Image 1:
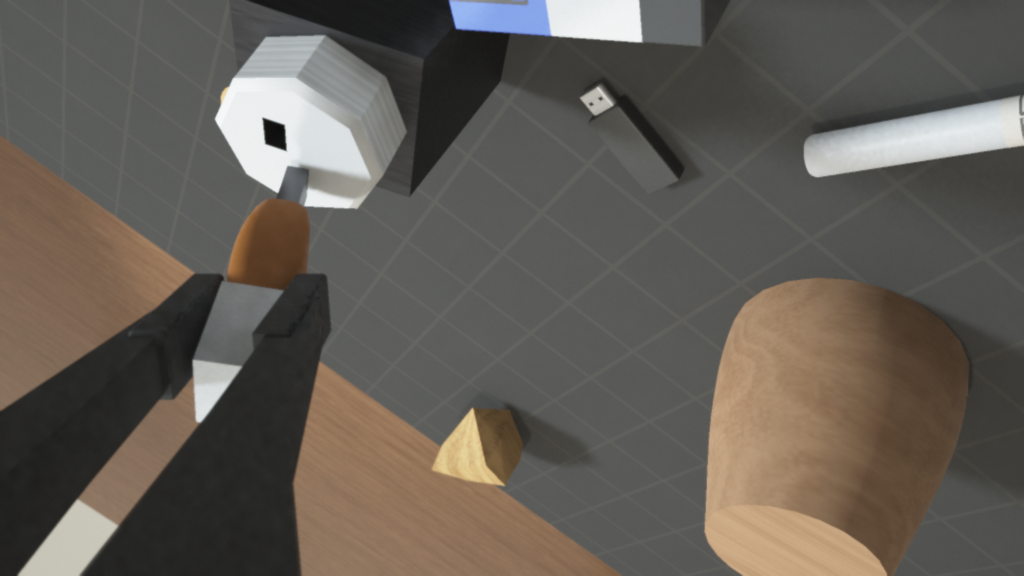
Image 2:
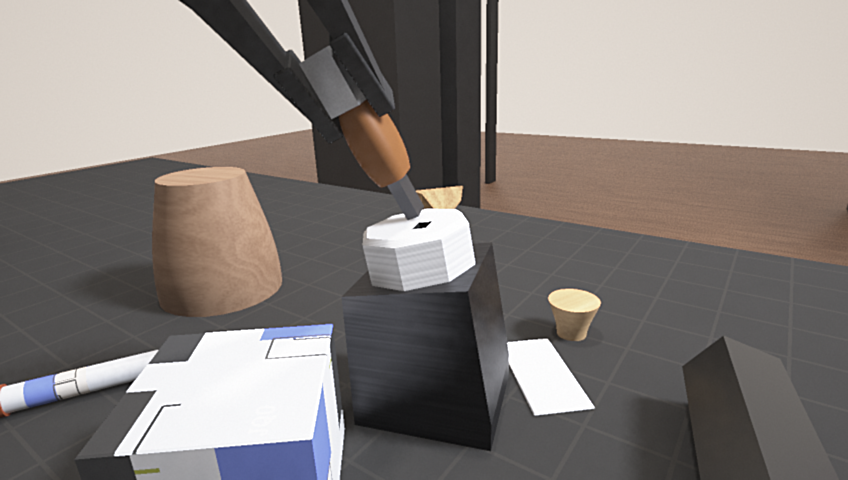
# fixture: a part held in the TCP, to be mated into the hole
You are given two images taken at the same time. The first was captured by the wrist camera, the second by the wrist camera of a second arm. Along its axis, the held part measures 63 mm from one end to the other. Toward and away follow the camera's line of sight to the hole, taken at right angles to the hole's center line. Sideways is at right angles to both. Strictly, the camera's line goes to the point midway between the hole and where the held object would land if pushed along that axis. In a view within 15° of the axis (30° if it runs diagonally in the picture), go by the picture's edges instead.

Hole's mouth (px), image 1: x=274, y=134
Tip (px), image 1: x=297, y=180
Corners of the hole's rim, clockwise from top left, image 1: x=261, y=116, x=285, y=124, x=287, y=152, x=264, y=144
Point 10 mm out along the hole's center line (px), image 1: x=253, y=165
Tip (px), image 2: x=416, y=213
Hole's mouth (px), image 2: x=422, y=225
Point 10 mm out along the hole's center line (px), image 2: x=416, y=196
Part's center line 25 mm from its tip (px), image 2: x=382, y=153
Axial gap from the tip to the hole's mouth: 1 mm
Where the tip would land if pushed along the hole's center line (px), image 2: x=416, y=217
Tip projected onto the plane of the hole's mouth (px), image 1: x=300, y=176

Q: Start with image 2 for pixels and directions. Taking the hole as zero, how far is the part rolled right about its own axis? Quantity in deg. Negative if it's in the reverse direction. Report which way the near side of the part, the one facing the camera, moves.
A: -1.4

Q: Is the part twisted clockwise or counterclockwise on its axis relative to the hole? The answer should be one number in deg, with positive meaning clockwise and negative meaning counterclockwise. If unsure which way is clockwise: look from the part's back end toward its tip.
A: 1.4

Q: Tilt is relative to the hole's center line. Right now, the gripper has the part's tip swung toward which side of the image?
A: Right

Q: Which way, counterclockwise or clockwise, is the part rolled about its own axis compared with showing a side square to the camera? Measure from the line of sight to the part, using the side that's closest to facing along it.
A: Clockwise

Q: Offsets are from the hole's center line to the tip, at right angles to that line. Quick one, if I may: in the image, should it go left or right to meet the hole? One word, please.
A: right

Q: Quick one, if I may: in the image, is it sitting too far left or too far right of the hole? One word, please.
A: left

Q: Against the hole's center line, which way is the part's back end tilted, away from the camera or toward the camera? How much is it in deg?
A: 5.6 deg toward

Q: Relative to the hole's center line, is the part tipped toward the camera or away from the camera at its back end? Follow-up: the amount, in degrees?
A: 5.6 deg toward

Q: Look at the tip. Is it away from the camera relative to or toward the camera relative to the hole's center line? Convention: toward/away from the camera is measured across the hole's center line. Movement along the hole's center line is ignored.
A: Away

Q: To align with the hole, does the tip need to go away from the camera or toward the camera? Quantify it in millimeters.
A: 12 mm toward

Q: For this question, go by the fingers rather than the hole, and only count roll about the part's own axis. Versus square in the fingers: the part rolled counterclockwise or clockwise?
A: Clockwise

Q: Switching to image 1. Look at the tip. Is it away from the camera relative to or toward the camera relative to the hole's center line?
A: Away

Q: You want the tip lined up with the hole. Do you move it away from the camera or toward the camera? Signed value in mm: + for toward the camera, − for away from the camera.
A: 7
